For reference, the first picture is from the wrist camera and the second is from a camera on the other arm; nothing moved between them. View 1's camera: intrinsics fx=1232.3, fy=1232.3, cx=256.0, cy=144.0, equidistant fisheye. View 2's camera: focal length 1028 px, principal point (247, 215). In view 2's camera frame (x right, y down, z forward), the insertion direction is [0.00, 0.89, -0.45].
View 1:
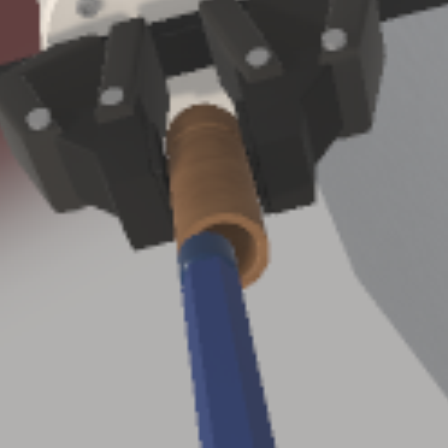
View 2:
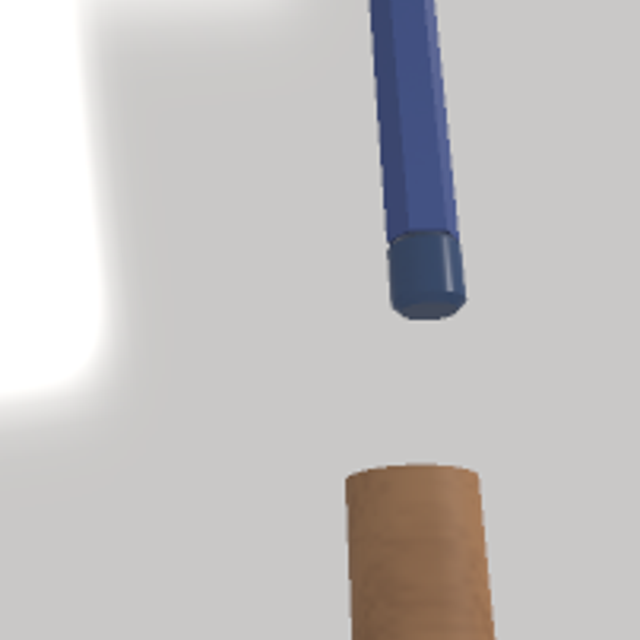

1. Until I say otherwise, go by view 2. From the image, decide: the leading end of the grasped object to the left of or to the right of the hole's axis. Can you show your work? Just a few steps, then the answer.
Leading end at (429, 311), hole at (411, 479)
Gap along the axis ≈ 16.9 mm
Pushed straight in, it lands at (441, 458)
Its miss has a component of 31.8 px to the right
Scale that way ≈ 9.04 px/mm
Offset = 31.8 / 9.04 = 3.5 mm
Answer: right
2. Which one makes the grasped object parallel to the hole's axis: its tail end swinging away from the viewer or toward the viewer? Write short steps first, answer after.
Leading end at (429, 311)
30 mm back along its center line: (409, 86)
If it were straight, that would be at (410, 91)
The difference has a component of 5.8 px toward the viewer
At about 4.32 px/mm, that's 5.8 / 4.32 = 1.3 mm
Its tail end leans asin(1.3 / 30) = 2° that way, so its leading end points away from the viewer
Answer: away
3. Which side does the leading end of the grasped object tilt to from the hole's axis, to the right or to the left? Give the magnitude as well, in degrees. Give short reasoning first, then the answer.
Leading end at (429, 311)
30 mm back along its center line: (409, 86)
If it were straight, that would be at (410, 91)
The difference has a component of 0.9 px to the left
At about 7.97 px/mm, that's 0.9 / 7.97 = 0.1 mm
Its tail end leans asin(0.1 / 30) = 0° that way
Answer: 0°
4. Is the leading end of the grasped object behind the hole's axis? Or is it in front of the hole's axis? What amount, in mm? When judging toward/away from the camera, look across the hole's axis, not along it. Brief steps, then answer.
View 2: leading end at (429, 311), hole at (411, 479)
View 1: leading end at (205, 254), hole at (224, 254)
Let g be the gap along the axis, d the offset away from view 2's camera, and s the offset to the right in view 2
s ≈ 3.5 mm
In view 2 it looks 18.6 mm out along the axis: 0.98 g - 0.21 d = 18.6
In view 1 it looks -0.4 mm out along the axis: 0.5 g + 0.86 d - 0.06 s = -0.4
Solving: g = 16.8 mm, d = -10.0 mm
Answer: 10.0 mm in front
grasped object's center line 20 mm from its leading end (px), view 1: (216, 321)
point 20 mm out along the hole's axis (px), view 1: (235, 318)
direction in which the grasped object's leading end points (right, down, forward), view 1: [-0.11, -0.37, 0.92]
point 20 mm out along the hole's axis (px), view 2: (400, 318)
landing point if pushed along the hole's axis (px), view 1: (198, 203)
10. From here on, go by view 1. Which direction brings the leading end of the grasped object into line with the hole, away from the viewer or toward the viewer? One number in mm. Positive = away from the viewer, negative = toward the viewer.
10.2
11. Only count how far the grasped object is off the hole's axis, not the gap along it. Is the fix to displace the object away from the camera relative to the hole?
Yes
